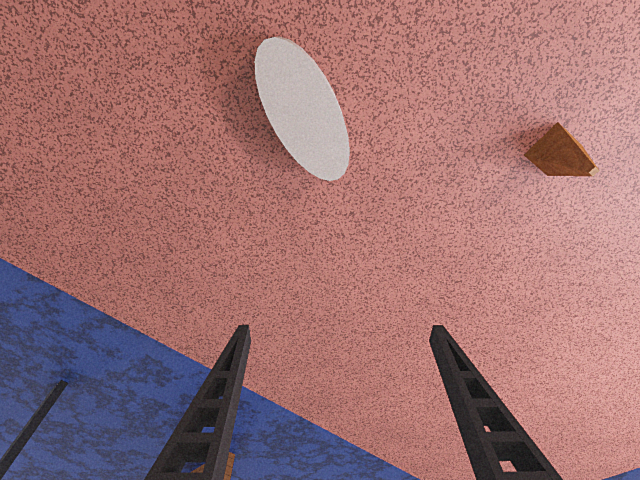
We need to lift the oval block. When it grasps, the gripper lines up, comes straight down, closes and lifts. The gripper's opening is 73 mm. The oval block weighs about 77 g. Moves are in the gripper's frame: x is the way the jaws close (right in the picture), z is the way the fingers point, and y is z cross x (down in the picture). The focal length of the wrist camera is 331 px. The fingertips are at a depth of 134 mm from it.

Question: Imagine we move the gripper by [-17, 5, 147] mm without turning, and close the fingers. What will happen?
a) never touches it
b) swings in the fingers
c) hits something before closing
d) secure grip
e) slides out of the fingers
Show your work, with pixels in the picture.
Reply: Open fingertips: [261, 191] and [354, 192]
Their height above the table: 14 mm
Way in: clear.
Between the pads: nothing. They close 9 mm to the side of it.
Answer: a
